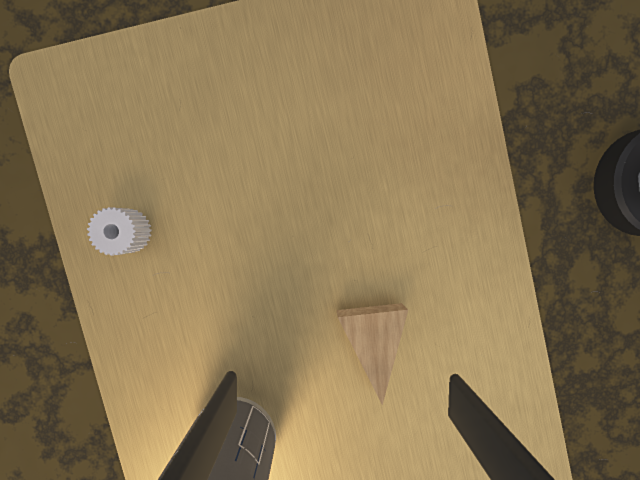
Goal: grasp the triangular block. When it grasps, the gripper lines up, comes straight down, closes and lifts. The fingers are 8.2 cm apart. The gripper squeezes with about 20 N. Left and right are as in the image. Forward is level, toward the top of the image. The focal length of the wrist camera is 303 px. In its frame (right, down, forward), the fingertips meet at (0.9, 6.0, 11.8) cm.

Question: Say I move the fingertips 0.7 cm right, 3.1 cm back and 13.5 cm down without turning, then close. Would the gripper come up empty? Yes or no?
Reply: Yes

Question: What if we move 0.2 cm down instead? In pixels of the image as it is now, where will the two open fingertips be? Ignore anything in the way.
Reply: (239, 389) and (445, 391)

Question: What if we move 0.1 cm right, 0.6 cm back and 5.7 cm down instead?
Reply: (265, 347) and (407, 349)
